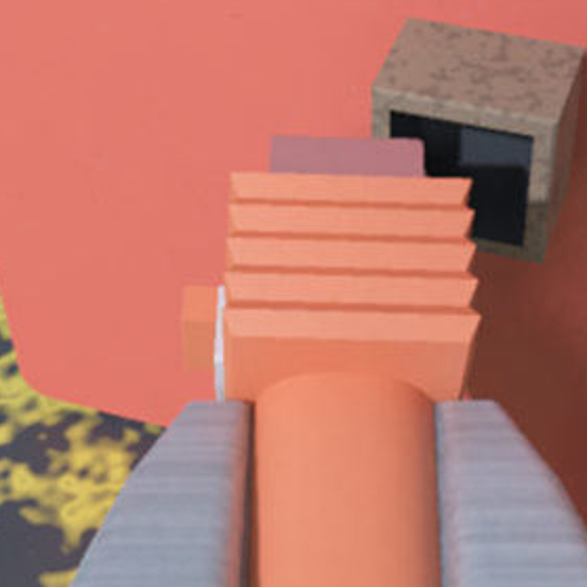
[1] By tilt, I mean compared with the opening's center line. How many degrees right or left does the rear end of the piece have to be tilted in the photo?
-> 20° left.
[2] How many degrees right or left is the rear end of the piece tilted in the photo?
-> 20° right.
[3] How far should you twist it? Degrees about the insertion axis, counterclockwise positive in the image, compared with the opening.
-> +5
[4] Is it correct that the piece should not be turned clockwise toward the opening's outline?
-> Yes
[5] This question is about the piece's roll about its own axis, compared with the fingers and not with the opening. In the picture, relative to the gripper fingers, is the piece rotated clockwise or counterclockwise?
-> It's rotated clockwise.
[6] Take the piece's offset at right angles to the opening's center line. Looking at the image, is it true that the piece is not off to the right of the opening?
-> Yes
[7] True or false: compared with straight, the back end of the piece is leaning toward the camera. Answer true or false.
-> false
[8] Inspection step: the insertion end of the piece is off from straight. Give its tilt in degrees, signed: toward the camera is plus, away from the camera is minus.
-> 2°
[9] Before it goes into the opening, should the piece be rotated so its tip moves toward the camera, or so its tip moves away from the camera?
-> It should be rotated so its tip moves away from the camera.
